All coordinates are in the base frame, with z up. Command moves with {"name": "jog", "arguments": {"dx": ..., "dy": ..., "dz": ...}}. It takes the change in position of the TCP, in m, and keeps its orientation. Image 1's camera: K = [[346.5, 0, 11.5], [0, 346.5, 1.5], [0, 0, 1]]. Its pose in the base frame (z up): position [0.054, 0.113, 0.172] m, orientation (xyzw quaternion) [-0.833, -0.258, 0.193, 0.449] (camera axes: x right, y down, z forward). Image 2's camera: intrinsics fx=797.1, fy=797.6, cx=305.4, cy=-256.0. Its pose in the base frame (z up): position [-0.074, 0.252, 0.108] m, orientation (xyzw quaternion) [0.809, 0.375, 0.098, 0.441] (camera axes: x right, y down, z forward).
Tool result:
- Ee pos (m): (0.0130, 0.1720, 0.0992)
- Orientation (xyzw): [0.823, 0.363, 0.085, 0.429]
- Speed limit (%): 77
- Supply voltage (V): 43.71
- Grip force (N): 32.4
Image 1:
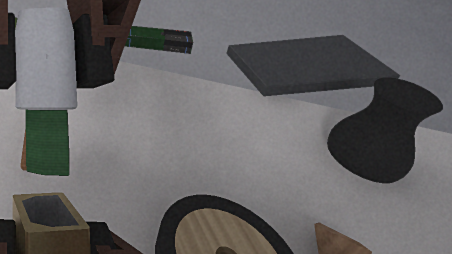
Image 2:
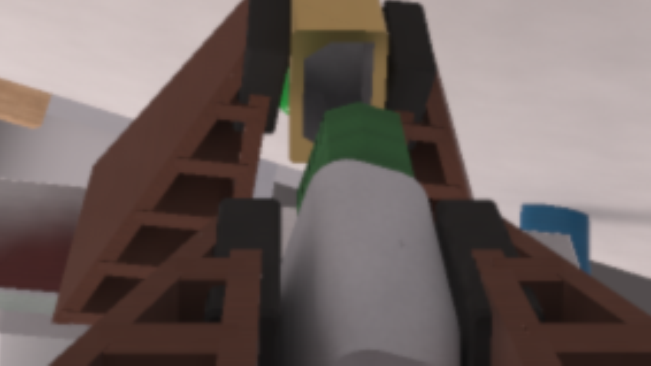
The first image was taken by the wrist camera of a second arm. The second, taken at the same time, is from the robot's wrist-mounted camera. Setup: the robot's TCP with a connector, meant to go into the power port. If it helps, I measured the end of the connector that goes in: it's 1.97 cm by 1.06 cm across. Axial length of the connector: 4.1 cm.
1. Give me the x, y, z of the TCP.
(0.0130, 0.1720, 0.0992)
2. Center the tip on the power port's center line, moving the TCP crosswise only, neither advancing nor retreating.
{"name": "jog", "arguments": {"dx": -0.0017, "dy": 0.0008, "dz": -0.0014}}
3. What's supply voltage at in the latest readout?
43.71 V
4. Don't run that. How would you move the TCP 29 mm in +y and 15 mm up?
{"name": "jog", "arguments": {"dx": 0.0000, "dy": 0.0290, "dz": 0.0150}}
